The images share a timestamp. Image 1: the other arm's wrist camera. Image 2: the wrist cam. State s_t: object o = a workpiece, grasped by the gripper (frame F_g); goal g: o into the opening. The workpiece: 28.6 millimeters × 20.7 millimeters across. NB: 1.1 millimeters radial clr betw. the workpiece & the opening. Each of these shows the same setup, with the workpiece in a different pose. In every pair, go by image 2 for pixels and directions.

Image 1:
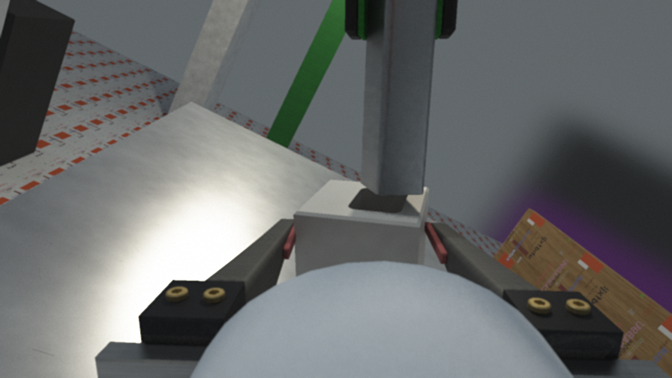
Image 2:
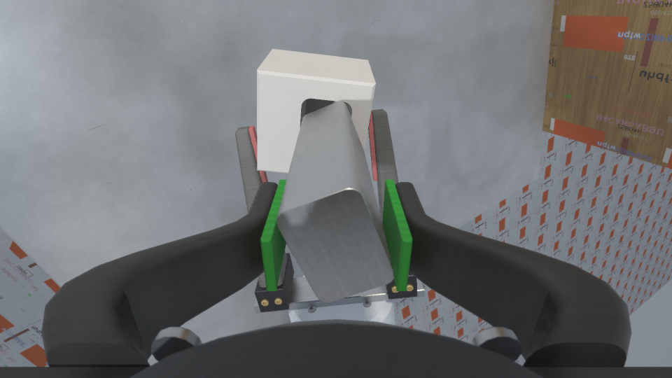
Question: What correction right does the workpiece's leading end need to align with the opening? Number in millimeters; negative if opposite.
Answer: -4
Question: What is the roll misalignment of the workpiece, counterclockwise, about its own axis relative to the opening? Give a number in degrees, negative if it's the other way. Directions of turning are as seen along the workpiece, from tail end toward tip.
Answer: 28
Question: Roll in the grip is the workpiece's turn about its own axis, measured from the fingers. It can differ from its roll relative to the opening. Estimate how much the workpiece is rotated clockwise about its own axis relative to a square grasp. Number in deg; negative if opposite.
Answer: -22
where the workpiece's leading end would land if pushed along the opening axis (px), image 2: [334, 132]

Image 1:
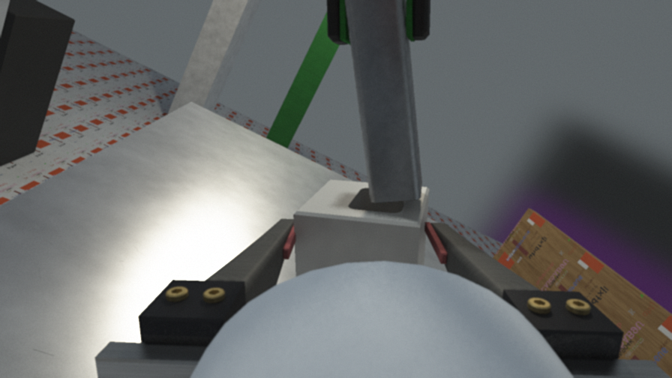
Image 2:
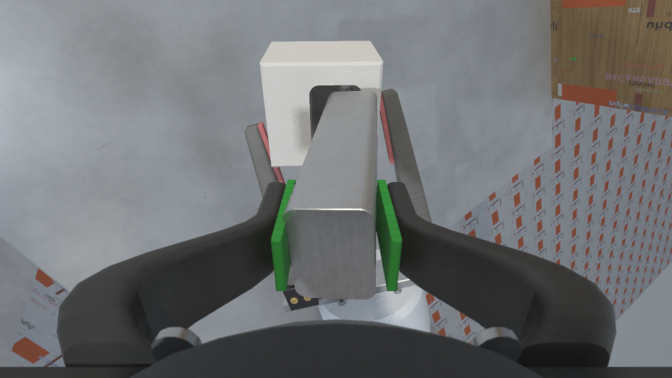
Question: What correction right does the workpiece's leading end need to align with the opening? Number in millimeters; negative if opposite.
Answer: -8
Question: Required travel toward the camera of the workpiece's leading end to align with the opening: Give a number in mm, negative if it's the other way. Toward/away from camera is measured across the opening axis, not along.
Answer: 1
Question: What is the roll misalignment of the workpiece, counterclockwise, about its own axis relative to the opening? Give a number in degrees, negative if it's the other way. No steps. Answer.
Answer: 4
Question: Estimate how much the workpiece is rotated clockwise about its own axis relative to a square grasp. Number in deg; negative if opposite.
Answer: -4
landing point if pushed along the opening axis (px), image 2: [352, 119]

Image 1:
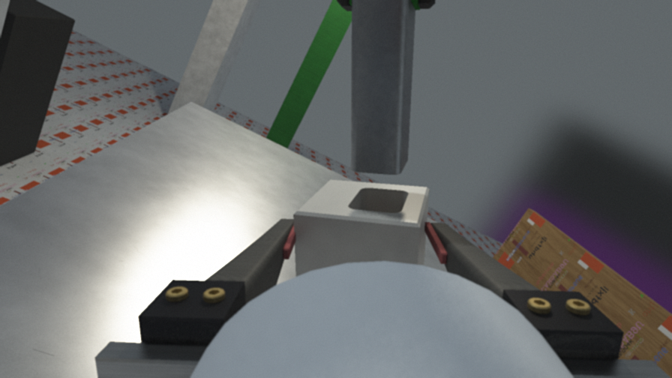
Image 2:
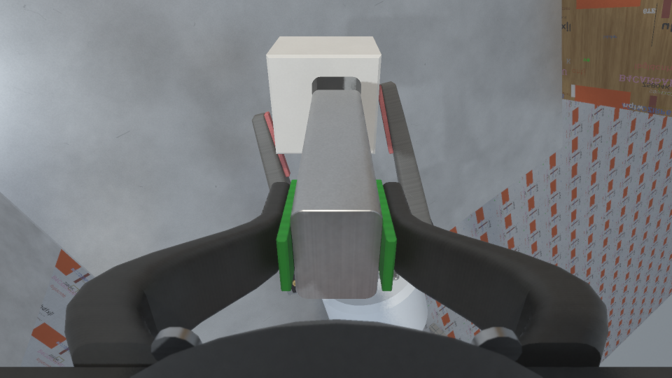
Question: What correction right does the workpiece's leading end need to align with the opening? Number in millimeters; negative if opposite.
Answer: 0
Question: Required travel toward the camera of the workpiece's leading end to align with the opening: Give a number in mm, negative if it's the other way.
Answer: 0
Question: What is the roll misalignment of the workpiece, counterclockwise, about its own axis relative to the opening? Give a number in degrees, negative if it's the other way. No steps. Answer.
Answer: 0
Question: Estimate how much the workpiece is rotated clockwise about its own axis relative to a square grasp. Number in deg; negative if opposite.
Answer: 0
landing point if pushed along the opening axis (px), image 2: [336, 109]
